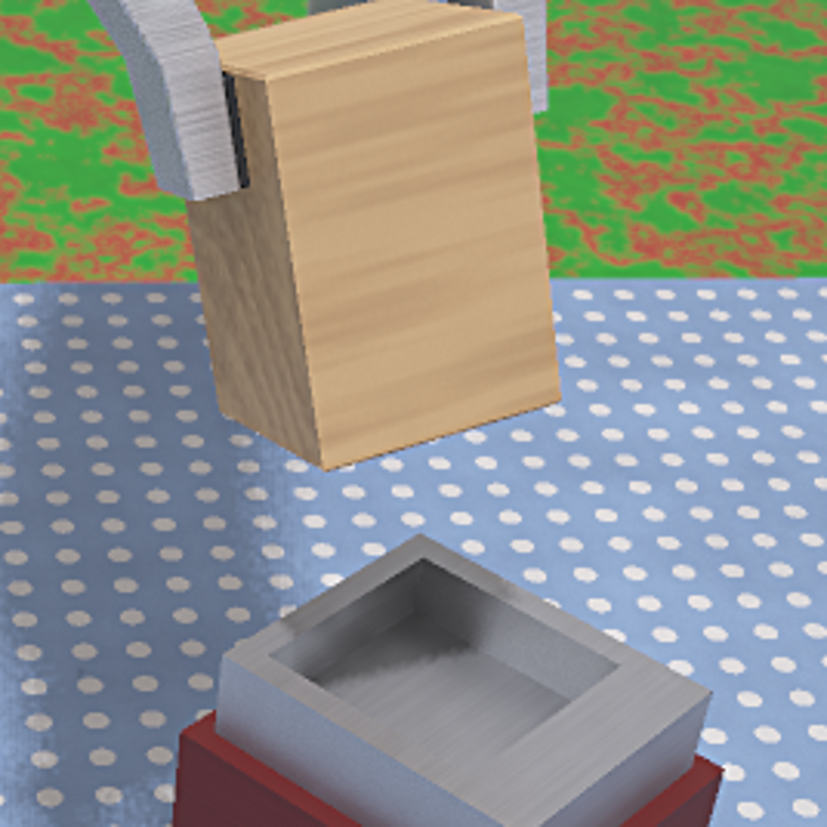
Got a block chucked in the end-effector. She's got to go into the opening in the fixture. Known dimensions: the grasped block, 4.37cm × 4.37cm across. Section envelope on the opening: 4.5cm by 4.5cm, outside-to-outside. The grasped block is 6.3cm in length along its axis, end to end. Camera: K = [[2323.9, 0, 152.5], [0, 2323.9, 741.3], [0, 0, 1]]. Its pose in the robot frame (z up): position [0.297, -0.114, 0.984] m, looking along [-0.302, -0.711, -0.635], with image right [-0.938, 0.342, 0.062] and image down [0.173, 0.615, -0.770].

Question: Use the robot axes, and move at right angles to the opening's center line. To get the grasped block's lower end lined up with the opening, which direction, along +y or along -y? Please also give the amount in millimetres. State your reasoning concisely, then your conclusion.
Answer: Move right ≈ 17.2 mm, along [-0.86, 0.50, 0.00]
Move farther from the camera ≈ -11.3 mm, along [-0.50, -0.86, 0.00]
y: 17.2 × 0.5 + -11.3 × -0.86 = 18.3 mm
So: 18.3 mm +y
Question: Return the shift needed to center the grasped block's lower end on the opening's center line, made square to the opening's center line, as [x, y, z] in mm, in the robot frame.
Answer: [-9.2, 18.5, 0.0]
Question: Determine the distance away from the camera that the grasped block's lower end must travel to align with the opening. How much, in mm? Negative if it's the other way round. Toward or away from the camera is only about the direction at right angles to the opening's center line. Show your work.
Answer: Bottom at (385, 409), opening at (445, 660)
Gap along the axis ≈ 42.2 mm
Pushed straight in, it lands at (356, 609)
Its miss has a component of 37.1 px farther from the camera
Scale that way ≈ 3.28 px/mm
Offset = 37.1 / 3.28 = 11.3 mm
So: -11.3
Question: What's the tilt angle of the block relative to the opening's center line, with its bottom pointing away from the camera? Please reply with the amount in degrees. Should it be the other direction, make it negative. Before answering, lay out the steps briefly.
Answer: If it were straight, the block would be seen about 59° from end-on
It's seen about 72° from end-on
Its top leans 72 - 59 = 13° farther from the camera, so its bottom points closer to the camera
So: -13
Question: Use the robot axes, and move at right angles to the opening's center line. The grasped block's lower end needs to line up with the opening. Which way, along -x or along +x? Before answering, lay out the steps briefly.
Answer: Move right ≈ 17.2 mm, along [-0.86, 0.50, 0.00]
Move farther from the camera ≈ -11.3 mm, along [-0.50, -0.86, 0.00]
x: 17.2 × -0.86 + -11.3 × -0.5 = -9.1 mm
So: -x
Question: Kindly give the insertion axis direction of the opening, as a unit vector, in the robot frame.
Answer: [0.00, 0.00, -1.00]
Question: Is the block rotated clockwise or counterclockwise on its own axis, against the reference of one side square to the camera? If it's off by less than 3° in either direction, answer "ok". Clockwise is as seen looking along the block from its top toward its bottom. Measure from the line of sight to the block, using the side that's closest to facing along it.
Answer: Counterclockwise
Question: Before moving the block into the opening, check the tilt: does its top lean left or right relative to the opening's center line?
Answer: Left
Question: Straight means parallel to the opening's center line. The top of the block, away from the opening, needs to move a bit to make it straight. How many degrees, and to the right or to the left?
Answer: 16° to the right
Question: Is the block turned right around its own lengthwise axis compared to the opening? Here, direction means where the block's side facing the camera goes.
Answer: No
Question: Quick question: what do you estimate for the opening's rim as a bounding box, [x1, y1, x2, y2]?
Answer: [267, 557, 621, 776]
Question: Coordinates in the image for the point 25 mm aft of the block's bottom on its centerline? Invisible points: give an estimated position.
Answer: (366, 266)
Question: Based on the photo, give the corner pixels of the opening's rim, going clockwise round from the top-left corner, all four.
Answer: (267, 655), (423, 557), (621, 665), (470, 776)
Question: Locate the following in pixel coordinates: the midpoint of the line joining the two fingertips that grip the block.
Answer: (353, 148)
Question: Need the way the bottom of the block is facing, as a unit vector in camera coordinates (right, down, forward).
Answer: [0.17, 0.89, 0.42]
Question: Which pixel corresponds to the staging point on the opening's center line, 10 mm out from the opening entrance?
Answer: (453, 615)
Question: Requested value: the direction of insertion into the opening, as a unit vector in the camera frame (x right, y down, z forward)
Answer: [-0.06, 0.77, 0.64]
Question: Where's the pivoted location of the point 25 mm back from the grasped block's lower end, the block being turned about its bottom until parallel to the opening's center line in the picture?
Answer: (404, 278)
